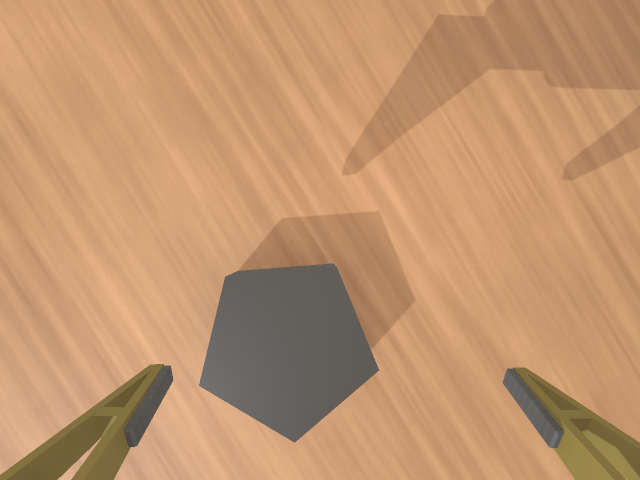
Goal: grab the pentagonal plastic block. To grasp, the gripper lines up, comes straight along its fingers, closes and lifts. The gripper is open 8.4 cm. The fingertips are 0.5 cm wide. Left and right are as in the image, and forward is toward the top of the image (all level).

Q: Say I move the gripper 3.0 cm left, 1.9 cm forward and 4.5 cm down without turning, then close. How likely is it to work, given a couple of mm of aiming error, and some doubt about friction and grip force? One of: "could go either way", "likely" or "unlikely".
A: could go either way
